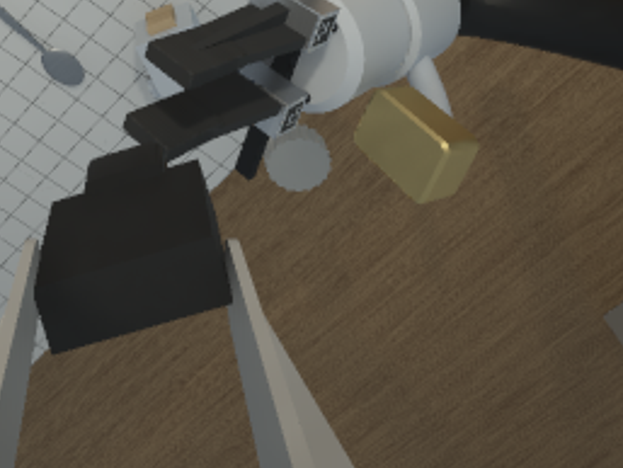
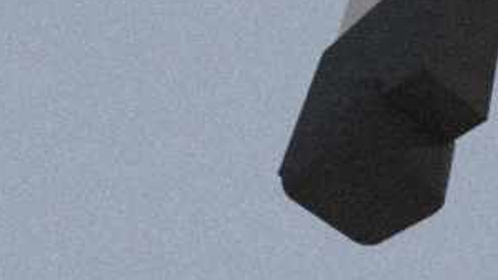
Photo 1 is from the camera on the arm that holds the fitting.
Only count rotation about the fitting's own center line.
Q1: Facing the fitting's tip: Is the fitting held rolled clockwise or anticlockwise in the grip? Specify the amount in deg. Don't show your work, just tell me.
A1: Clockwise, 17°

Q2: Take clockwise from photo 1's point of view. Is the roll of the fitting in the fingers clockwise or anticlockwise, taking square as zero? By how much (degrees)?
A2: Anticlockwise, 17°

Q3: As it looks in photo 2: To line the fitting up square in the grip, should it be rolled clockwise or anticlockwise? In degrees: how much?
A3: Anticlockwise, 17°

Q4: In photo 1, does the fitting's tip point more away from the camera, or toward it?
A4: Away
